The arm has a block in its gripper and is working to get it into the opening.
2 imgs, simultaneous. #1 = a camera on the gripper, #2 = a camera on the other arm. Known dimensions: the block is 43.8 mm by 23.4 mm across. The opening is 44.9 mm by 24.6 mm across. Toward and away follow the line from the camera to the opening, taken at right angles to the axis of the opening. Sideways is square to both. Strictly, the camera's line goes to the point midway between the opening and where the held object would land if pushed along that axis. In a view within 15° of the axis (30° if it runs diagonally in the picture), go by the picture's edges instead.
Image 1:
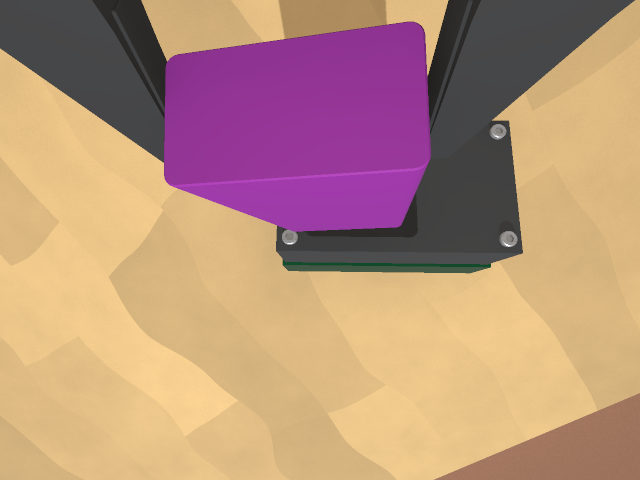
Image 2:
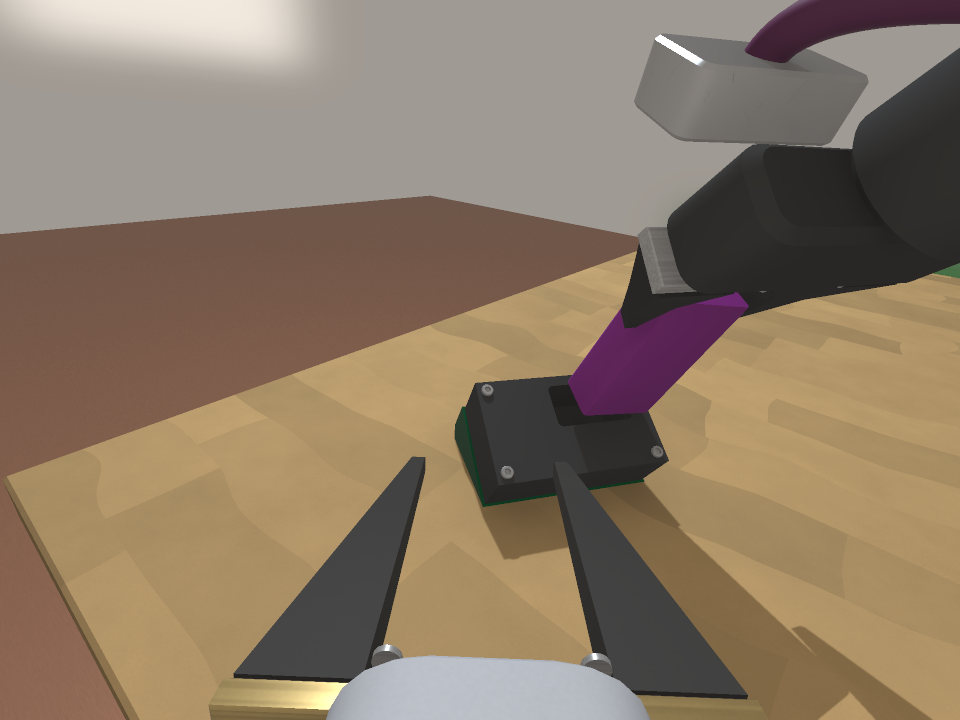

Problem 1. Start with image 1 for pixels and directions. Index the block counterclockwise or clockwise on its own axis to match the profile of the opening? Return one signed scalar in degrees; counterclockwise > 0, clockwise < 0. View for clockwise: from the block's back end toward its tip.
-1.4
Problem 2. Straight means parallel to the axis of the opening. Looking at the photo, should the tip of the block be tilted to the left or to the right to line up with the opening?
To the left.
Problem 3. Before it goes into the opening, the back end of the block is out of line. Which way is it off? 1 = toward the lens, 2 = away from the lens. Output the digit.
1
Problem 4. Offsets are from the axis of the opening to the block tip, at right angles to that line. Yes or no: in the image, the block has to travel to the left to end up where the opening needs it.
No
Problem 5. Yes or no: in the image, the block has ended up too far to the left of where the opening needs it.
Yes
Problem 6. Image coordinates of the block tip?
(343, 199)
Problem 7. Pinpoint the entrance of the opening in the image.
(360, 207)
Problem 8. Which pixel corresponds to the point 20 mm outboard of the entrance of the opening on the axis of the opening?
(365, 190)
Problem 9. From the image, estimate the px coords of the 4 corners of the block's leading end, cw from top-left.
(288, 173), (400, 165), (403, 227), (288, 231)
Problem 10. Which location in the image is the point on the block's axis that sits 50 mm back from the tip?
(320, 161)
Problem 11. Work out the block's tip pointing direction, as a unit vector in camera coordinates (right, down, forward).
[0.18, 0.07, 0.98]
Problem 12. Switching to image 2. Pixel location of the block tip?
(607, 396)
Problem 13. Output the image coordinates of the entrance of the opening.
(590, 402)
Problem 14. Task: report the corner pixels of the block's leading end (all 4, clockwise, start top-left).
(566, 380), (629, 379), (648, 412), (583, 416)
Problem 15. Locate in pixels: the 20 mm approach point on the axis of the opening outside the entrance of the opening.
(605, 384)
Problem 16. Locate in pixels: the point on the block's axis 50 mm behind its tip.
(660, 334)
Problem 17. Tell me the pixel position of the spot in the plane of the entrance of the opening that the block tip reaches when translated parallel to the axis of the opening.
(602, 402)
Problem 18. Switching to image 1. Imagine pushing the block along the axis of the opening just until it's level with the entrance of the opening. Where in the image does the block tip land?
(342, 205)
